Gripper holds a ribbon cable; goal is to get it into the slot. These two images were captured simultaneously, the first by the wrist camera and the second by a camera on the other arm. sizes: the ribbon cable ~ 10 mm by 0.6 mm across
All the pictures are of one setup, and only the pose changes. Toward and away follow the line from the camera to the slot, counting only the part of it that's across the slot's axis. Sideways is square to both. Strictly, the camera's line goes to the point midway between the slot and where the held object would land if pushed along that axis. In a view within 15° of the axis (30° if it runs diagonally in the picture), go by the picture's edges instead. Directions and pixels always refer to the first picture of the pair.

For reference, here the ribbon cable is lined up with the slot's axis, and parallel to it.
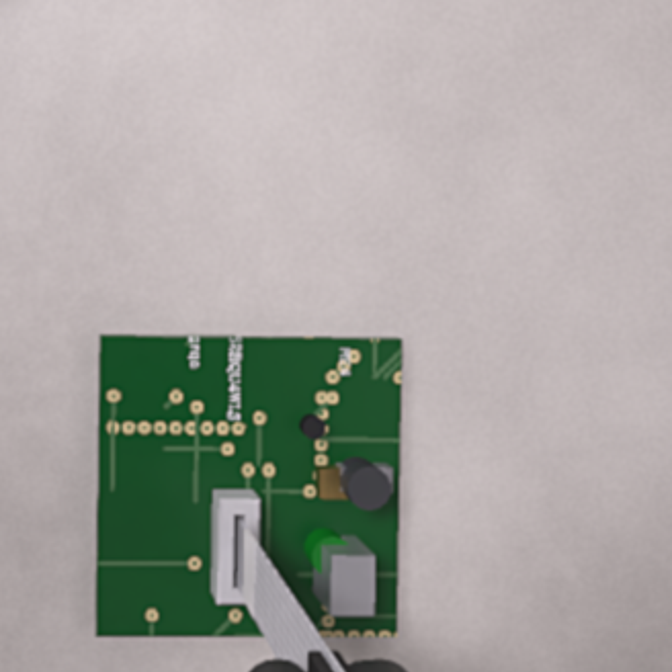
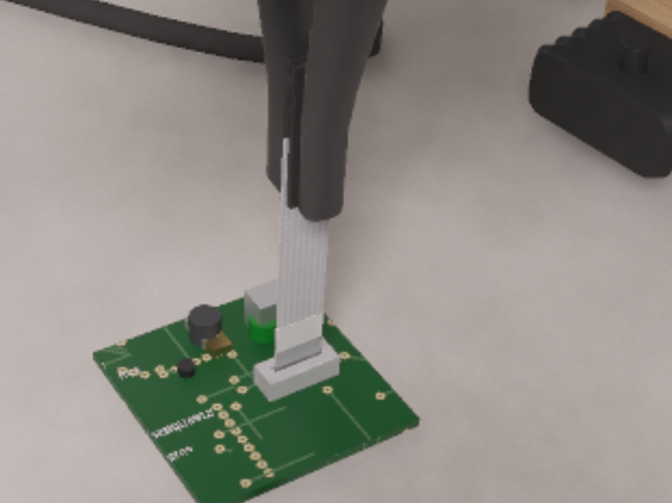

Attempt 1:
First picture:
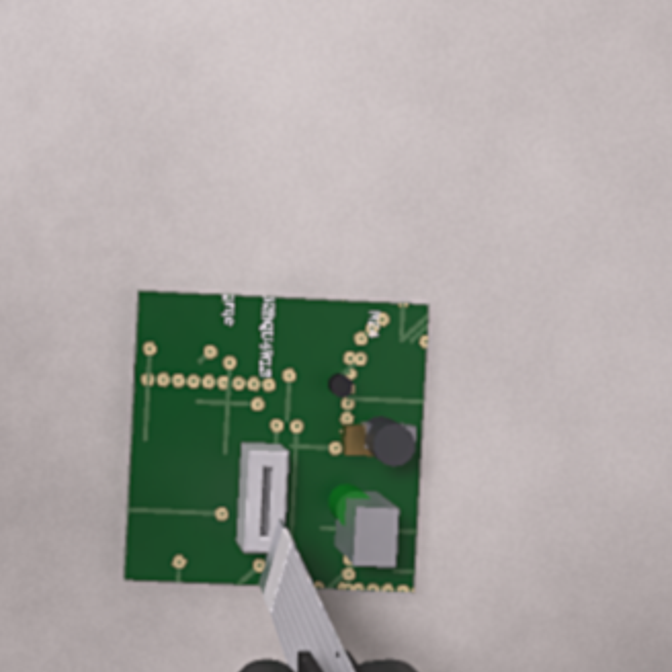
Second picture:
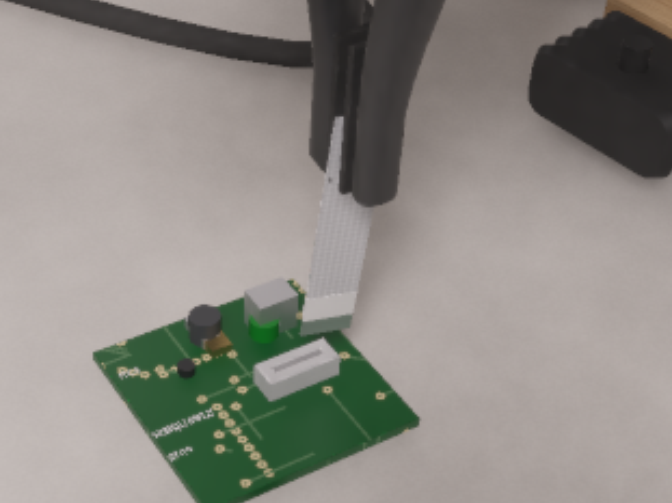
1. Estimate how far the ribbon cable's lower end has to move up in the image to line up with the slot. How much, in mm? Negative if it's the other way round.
5.5
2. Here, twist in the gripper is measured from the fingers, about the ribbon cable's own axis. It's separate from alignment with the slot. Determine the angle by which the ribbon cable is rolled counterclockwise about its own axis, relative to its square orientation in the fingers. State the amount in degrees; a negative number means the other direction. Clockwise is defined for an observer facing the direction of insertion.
-15
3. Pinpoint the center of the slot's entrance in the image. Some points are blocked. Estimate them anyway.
(266, 502)

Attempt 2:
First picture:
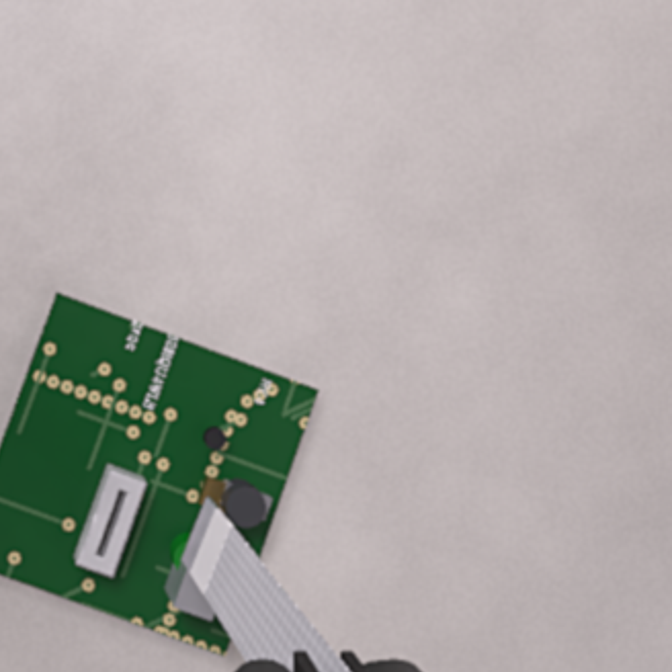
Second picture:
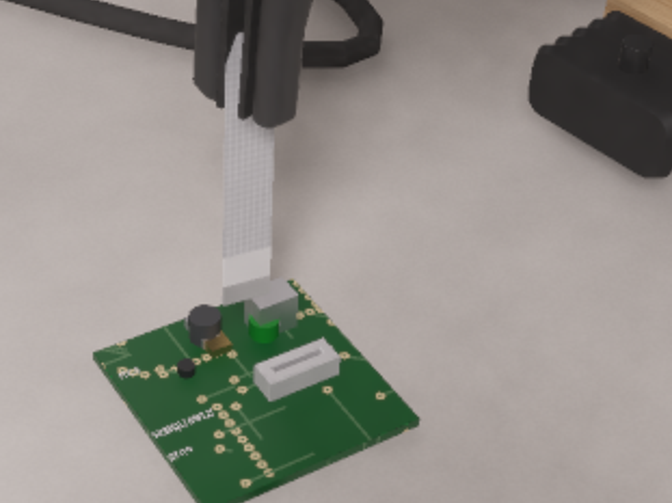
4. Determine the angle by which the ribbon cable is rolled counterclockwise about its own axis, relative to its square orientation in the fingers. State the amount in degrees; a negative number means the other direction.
-21
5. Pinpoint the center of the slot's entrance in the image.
(111, 524)
